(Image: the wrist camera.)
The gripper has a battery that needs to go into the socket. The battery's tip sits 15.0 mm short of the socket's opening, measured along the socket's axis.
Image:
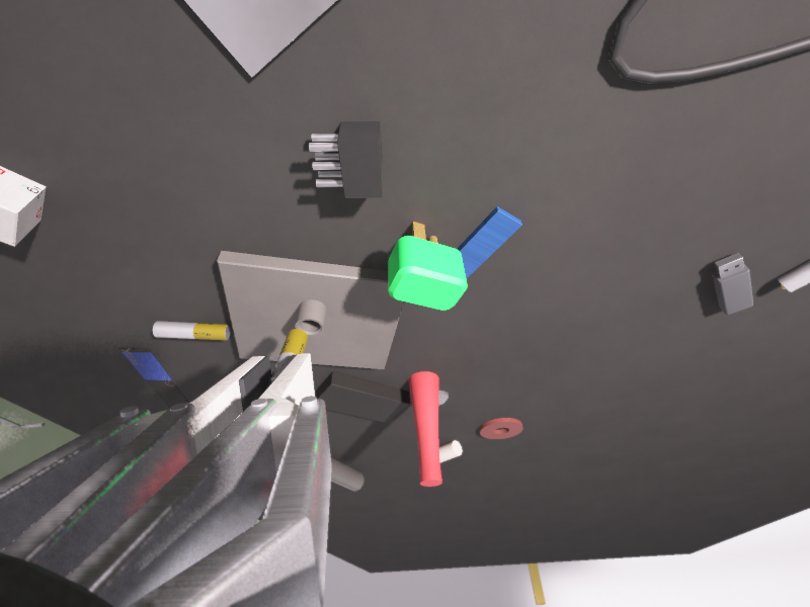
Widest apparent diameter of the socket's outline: 20 px
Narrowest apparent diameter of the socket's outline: 12 px
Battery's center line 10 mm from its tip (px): [293, 348]
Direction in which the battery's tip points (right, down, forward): [-0.03, -0.53, 0.85]
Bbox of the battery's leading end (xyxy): [288, 328, 307, 343]
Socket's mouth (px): [309, 327]
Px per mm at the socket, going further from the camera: 1.0

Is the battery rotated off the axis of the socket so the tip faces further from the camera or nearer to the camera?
Further

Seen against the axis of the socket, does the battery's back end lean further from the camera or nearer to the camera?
Nearer

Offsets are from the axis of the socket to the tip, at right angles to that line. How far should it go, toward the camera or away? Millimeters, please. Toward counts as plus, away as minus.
-10.9 mm
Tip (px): [297, 336]

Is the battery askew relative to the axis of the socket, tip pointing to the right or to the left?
Right

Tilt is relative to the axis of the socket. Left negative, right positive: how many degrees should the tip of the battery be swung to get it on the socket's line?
-5°
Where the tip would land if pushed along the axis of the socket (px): [302, 314]
